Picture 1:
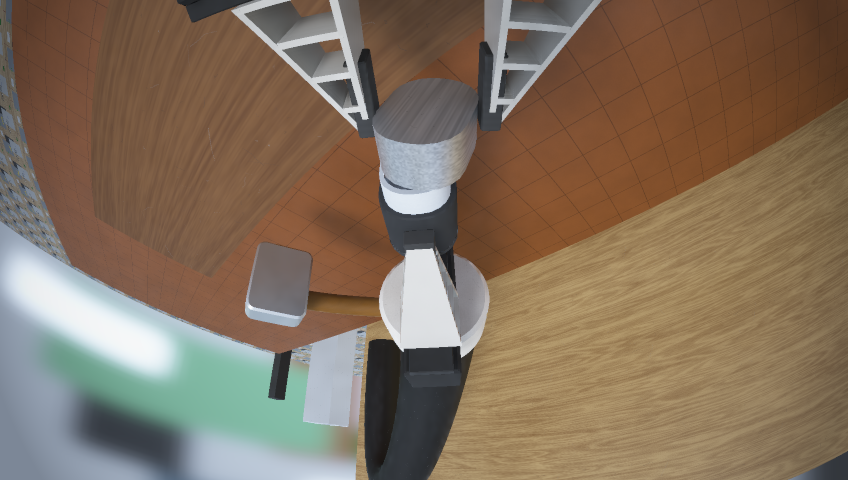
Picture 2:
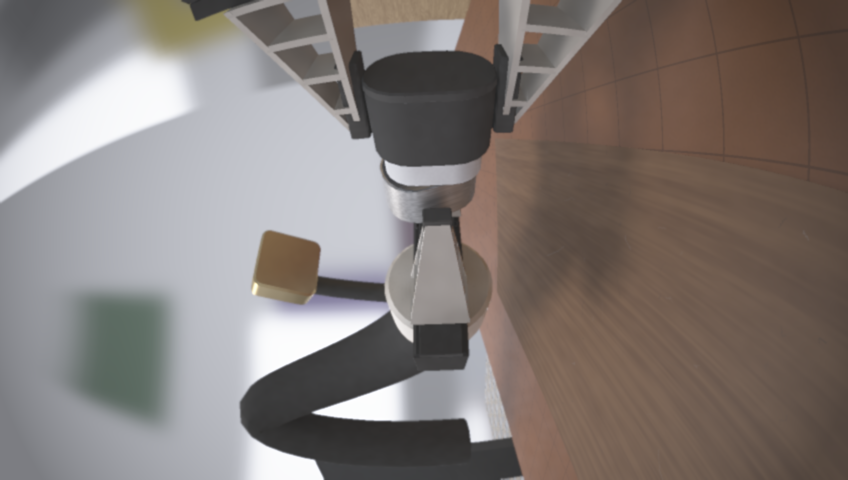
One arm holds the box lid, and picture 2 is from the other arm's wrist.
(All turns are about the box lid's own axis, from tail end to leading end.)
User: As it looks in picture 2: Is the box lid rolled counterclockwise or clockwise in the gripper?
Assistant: counterclockwise
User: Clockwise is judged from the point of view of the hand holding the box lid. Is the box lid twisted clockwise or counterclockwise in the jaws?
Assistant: clockwise
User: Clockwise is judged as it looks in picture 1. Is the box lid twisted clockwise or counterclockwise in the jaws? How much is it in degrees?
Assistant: clockwise, 22°
